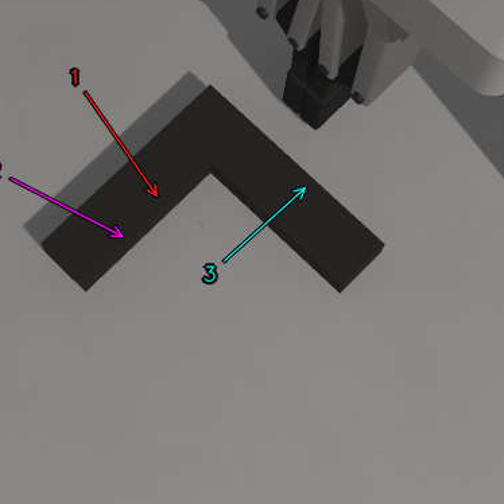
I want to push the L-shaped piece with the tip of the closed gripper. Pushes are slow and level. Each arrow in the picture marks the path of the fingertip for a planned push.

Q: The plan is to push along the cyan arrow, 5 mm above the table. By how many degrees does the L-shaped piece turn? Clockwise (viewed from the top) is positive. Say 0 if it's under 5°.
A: -19
